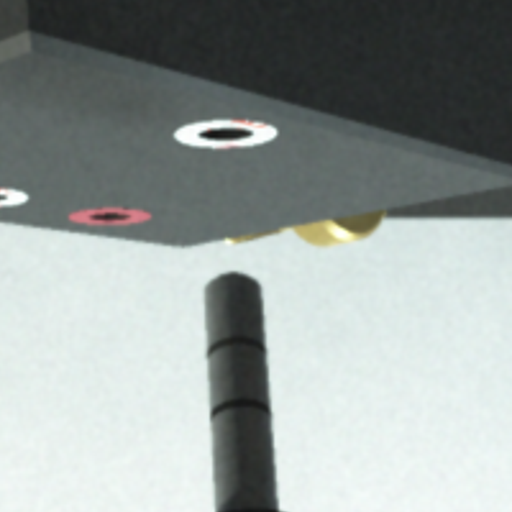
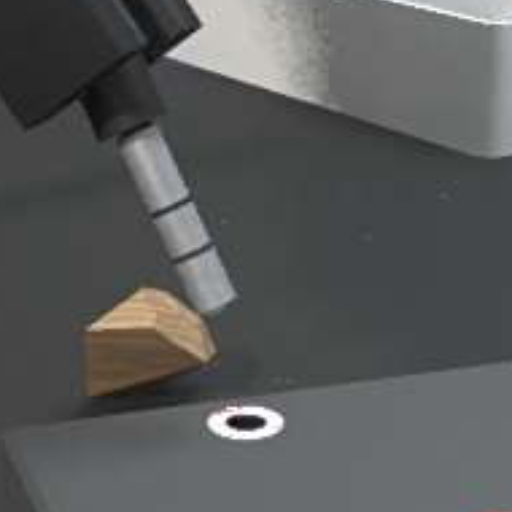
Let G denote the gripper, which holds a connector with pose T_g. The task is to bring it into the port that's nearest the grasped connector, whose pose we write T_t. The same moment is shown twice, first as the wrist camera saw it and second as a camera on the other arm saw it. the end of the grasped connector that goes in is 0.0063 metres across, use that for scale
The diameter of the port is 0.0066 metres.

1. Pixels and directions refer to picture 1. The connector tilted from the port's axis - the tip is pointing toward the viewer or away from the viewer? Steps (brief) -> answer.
If it were straight, the connector would be seen about 82° from end-on
It's seen about 54° from end-on
Its back end leans 82 - 54 = 28° toward the viewer, so its tip points away from the viewer
Final answer: away

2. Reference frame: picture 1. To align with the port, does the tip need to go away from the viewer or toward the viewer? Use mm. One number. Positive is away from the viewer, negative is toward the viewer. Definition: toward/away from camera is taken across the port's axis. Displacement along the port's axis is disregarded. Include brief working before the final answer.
Picture 1: tip at (232,284), port at (225,134)
Picture 2: tip at (219,310), port at (246,422)
Let g be the gap along the axis, d the offset away from picture 1's camera, and s the offset to the right in picture 1
s ≈ 0.1 mm
In picture 1 it looks 15.8 mm out along the axis: 0.97 g + 0.24 d = 15.8
In picture 2 it looks -4.2 mm across the axis (right is positive): 0.92 d + 0.4 s = -4.2
Solving: g = 17.4 mm, d = -4.6 mm
Final answer: 4.6
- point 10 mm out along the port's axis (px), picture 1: (229,223)
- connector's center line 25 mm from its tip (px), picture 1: (245,488)
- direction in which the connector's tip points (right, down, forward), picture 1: [-0.08, -0.87, 0.48]
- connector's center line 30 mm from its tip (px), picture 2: (133,127)
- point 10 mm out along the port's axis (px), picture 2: (247,361)
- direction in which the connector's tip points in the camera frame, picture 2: [0.41, 0.91, 0.10]
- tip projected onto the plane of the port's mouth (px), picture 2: (218,417)
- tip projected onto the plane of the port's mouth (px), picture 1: (226,123)
